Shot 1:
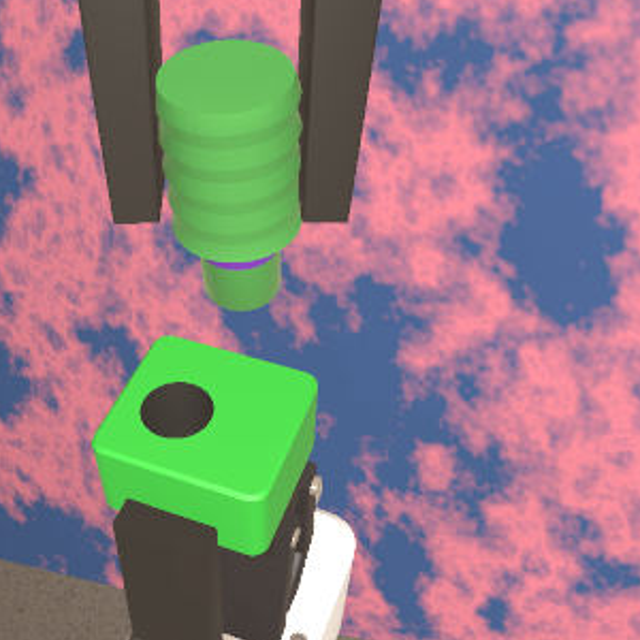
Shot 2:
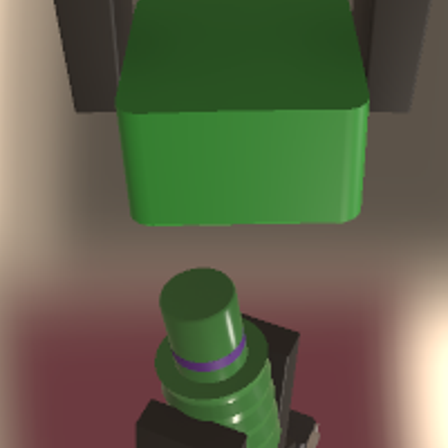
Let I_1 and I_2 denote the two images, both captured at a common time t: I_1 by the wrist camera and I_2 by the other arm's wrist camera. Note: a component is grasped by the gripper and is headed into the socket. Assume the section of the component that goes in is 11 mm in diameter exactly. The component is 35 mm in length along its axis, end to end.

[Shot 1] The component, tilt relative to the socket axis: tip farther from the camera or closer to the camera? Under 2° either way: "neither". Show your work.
If it were straight, the component would be seen about 49° from end-on
It's seen about 43° from end-on
Its tail end leans 49 - 43 = 6° closer to the camera, so its tip points farther from the camera
=> Farther
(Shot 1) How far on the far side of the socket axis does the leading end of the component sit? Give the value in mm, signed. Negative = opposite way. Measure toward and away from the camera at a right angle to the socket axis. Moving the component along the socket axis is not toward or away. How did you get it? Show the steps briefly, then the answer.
Shot 1: tip at [242, 283], socket at [176, 409]
Shot 2: tip at [196, 293], socket at [259, 134]
Let g be the gap along the axis, d the offset away from shot 1's camera, and s the offset to the right in shot 1
s ≈ 11.1 mm
In shot 1 it looks 16.7 mm out along the axis: 0.65 g + 0.76 d - 0.05 s = 16.7
In shot 2 it looks 21.9 mm out along the axis: 0.83 g - 0.25 d + 0.51 s = 21.9
Solving: g = 21.0 mm, d = 4.7 mm
=> 4.7
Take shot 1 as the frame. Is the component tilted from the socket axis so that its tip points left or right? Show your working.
Tip at [242, 283]
30 mm back along its center line: [228, 112]
If it were straight, that would be at [237, 99]
The difference has a component of 10.5 px left
At about 8.42 px/mm, that's 10.5 / 8.42 = 1.2 mm
Its tail end leans asin(1.2 / 30) = 2° that way, so its tip points right
=> Right
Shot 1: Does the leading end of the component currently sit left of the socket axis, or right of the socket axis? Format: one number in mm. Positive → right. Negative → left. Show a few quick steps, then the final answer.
Tip at [242, 283], socket at [176, 409]
Gap along the axis ≈ 21.1 mm
Pushed straight in, it lands at [245, 382]
Its miss has a component of 70.1 px right
Scale that way ≈ 6.31 px/mm
Offset = 70.1 / 6.31 = 11.1 mm
=> 11.1
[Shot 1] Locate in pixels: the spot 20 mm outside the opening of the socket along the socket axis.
[165, 317]
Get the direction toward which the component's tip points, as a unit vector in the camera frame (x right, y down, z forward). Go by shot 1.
[0.07, 0.54, 0.84]
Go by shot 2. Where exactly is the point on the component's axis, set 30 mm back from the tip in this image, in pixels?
[226, 423]
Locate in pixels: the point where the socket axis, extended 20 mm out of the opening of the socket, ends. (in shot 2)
[260, 248]
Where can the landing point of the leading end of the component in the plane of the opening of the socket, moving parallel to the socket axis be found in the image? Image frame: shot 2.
[186, 171]
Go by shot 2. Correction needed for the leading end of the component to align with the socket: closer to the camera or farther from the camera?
Farther
